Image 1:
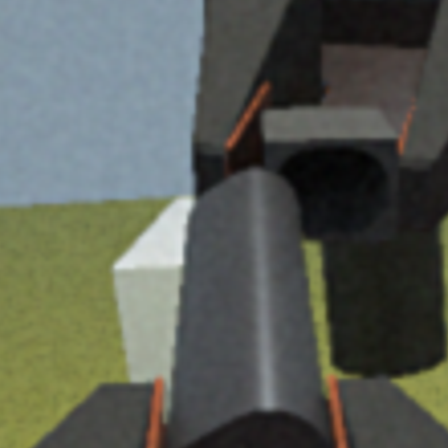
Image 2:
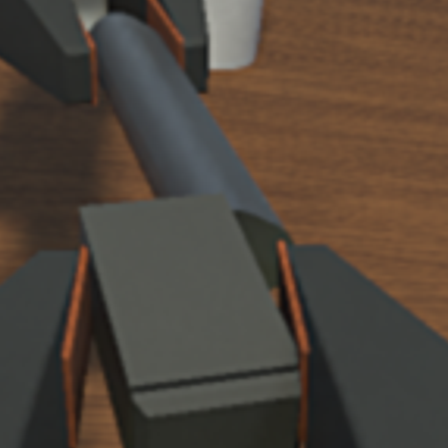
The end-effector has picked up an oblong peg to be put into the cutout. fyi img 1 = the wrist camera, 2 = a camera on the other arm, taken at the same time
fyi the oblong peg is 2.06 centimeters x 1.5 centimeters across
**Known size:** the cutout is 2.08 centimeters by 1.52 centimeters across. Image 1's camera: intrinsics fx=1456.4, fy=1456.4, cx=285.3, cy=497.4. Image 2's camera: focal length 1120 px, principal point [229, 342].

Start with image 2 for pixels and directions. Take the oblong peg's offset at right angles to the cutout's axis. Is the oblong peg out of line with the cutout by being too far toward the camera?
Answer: No

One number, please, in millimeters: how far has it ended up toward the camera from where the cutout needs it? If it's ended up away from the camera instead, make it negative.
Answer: -9.7 mm

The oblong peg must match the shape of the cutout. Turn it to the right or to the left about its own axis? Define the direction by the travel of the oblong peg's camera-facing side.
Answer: left

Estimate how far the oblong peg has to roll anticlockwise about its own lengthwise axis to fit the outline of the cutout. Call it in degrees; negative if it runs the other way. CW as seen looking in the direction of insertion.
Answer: -31

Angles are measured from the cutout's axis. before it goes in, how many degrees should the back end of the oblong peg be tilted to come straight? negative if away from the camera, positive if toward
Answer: +5°

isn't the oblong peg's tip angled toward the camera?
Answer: yes
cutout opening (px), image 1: [331, 191]
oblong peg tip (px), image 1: [242, 219]

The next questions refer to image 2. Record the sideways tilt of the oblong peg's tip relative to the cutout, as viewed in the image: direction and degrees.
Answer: Right, 2°

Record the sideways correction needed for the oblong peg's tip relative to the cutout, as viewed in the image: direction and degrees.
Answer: Left, 2°
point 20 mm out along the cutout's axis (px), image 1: [337, 211]
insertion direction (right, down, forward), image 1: [-0.02, -0.37, 0.93]
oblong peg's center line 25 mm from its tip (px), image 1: [243, 264]
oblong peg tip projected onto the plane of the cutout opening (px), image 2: [242, 258]

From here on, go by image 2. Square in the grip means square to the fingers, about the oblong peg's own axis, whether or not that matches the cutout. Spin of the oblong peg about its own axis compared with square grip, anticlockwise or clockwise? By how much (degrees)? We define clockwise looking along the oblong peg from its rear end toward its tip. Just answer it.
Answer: 31° anticlockwise
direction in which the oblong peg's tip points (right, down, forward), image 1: [-0.03, -0.46, 0.89]
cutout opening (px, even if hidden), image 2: [152, 245]
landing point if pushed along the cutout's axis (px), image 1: [242, 218]
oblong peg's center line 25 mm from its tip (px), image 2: [204, 190]
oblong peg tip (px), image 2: [240, 254]
